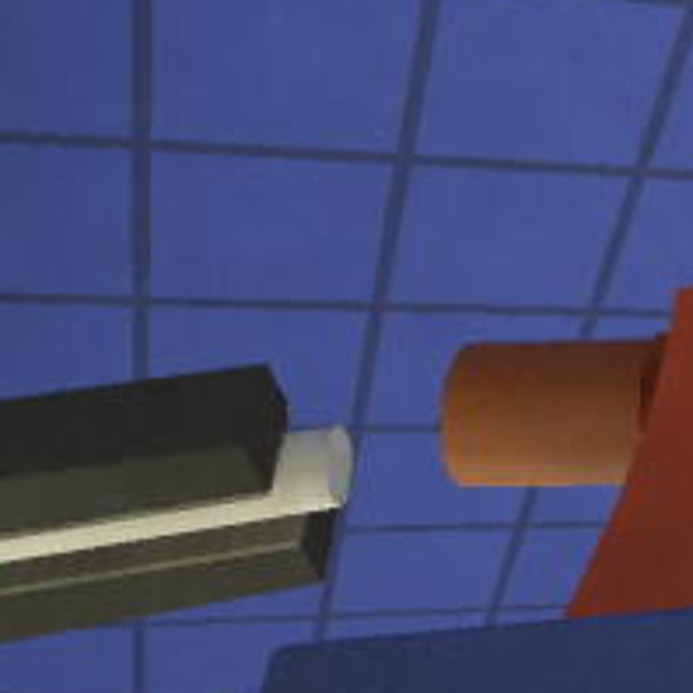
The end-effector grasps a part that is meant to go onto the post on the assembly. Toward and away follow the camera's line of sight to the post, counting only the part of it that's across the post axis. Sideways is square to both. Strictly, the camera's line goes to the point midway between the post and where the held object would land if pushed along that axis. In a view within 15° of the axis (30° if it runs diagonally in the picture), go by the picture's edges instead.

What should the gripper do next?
Tilt the part's rear end 8 deg toward the top of the picture and 6 deg further from the camera, pivoting on its leading end. Shift the part 3 mm toward the bottom of the picture and 3 mm further from the camera. Then push it straight on.
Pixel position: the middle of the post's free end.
(339, 465)
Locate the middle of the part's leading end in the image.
(464, 412)
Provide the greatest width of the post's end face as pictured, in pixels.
81 px
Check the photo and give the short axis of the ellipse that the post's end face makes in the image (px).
27 px
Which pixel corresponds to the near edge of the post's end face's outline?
(325, 467)
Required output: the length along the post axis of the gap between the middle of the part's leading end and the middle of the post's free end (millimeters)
16 mm
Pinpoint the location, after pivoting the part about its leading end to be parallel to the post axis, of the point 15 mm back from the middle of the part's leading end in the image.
(597, 390)
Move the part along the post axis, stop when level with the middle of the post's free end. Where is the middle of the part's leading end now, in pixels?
(328, 435)
